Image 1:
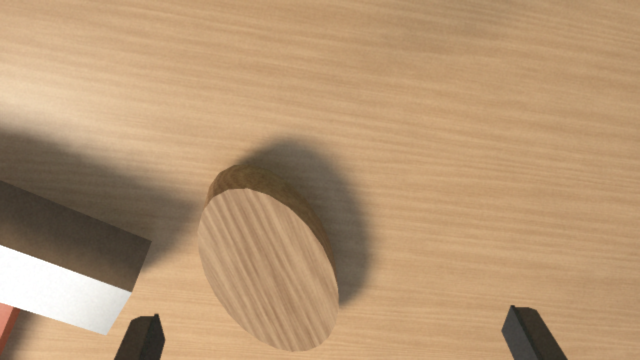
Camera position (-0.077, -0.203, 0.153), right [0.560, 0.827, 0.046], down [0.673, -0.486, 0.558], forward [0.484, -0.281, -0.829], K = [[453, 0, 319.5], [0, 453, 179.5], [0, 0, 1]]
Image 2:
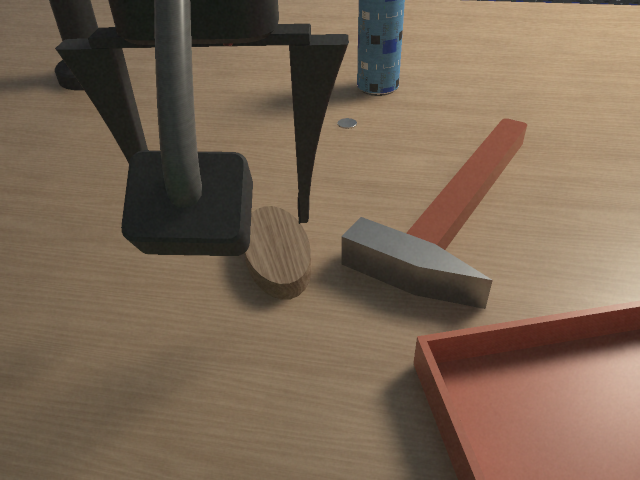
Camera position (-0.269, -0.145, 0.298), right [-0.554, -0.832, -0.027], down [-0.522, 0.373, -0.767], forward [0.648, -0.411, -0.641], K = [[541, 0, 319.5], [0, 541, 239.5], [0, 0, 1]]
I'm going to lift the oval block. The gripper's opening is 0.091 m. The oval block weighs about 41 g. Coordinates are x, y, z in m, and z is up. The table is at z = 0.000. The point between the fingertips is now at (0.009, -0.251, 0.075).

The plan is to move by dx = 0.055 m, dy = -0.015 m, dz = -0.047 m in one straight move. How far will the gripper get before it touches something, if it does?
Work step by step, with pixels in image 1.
Path of the gripper's tip: (337, 322) to (369, 312)
Height above the table: 0.075 m to 0.028 m
Nothing is in the way.
Answer: All the way

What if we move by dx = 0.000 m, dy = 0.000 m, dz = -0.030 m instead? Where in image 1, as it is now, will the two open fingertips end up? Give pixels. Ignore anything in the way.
(185, 247) and (469, 243)

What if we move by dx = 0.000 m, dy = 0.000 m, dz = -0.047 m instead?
(195, 213) and (454, 210)
